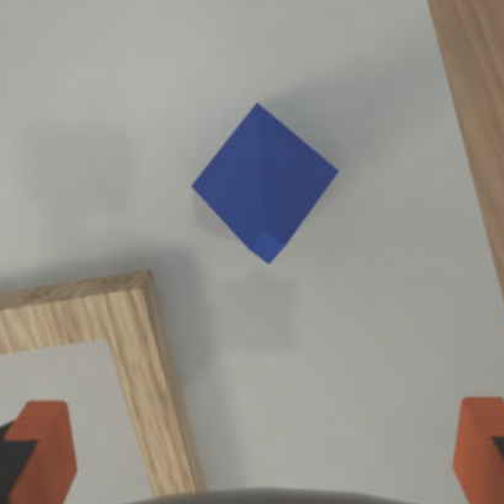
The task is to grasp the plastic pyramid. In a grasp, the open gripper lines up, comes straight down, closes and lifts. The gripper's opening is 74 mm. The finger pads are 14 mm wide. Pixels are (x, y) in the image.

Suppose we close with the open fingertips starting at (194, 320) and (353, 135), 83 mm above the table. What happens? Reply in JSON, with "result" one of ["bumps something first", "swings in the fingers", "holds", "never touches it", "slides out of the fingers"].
{"result": "holds"}
